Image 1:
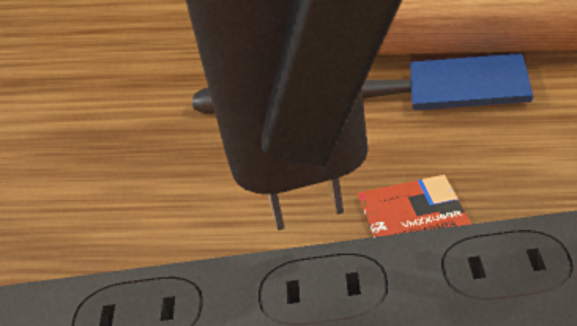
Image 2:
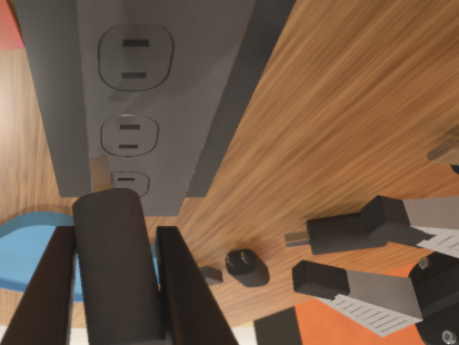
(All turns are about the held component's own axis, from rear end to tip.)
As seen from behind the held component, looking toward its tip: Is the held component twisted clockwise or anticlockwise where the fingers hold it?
anticlockwise

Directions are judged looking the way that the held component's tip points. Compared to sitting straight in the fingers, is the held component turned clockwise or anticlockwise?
anticlockwise

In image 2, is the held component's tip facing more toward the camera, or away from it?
away

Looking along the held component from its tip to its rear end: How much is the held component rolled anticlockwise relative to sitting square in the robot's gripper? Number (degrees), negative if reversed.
-11
